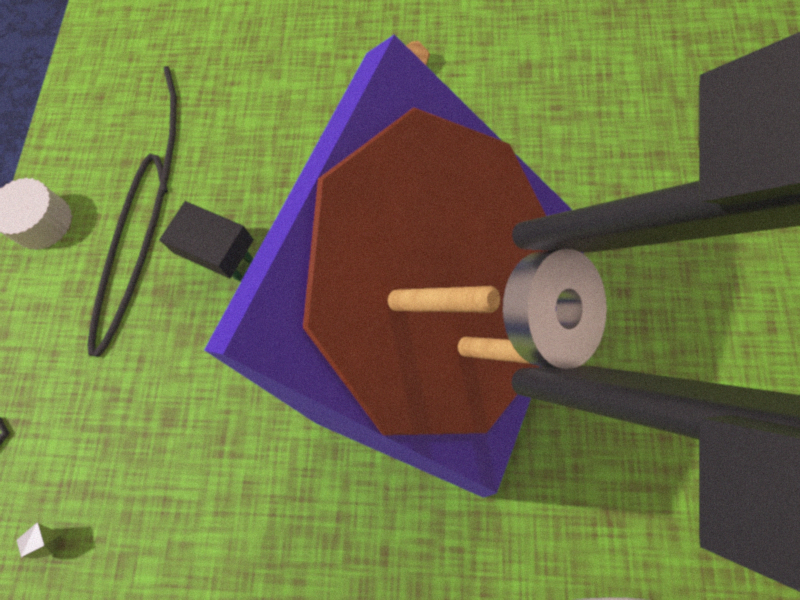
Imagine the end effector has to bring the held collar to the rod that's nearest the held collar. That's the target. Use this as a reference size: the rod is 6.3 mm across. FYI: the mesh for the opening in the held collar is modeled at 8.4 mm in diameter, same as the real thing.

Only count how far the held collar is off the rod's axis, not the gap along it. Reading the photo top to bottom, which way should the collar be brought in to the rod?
Toward the top
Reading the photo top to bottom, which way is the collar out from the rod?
Toward the bottom
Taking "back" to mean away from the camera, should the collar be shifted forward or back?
back
